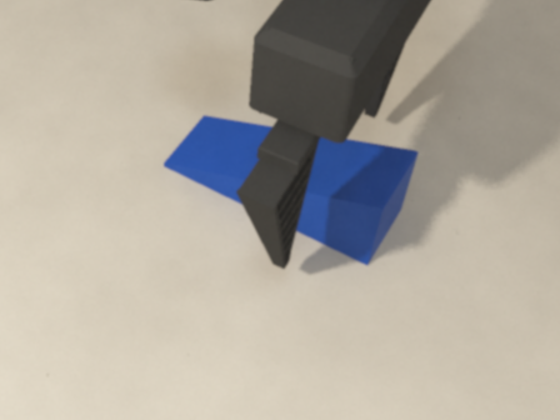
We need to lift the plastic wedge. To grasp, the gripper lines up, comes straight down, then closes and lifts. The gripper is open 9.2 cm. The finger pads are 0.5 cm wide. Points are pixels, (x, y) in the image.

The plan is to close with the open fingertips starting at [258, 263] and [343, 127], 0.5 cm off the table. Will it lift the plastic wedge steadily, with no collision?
Yes
